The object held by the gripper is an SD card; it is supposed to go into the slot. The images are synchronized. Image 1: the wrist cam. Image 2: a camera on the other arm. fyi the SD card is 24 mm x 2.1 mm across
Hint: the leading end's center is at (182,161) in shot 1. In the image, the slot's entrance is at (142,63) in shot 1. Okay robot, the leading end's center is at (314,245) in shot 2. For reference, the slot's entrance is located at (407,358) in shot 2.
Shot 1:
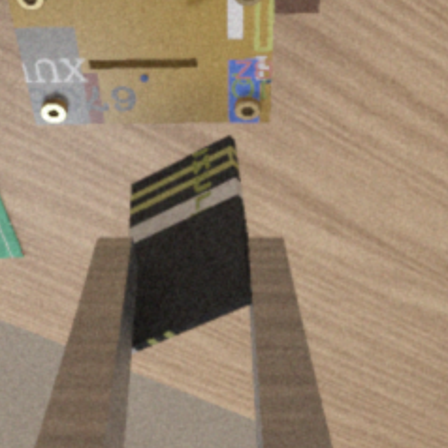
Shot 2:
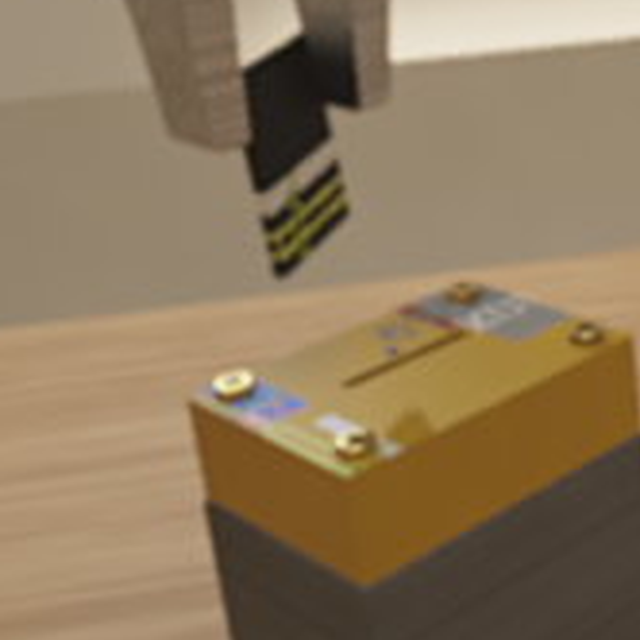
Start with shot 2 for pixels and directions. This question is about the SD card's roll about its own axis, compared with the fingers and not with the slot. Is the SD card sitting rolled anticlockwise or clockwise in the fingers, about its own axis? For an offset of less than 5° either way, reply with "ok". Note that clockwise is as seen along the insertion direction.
Anticlockwise

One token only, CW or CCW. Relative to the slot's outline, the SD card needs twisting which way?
CW

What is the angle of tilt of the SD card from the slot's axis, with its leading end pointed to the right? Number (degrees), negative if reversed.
3.3

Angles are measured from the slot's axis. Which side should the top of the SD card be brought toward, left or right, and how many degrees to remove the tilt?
Right, 3.3°

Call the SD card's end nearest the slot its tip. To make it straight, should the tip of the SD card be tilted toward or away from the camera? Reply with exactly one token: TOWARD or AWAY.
TOWARD

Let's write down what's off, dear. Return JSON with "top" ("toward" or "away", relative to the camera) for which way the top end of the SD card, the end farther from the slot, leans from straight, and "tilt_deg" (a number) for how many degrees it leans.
{"top": "toward", "tilt_deg": 2.0}
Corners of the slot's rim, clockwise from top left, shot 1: (88,60), (197,58), (197,67), (89,69)
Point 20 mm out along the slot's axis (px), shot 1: (133,131)
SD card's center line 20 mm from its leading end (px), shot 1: (185,255)
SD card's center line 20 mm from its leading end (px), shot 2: (286,127)
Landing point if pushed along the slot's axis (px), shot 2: (334,368)
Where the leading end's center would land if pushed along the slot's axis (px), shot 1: (185,87)

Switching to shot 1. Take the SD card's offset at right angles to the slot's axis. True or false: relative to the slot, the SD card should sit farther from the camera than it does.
False

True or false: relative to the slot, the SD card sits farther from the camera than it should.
True
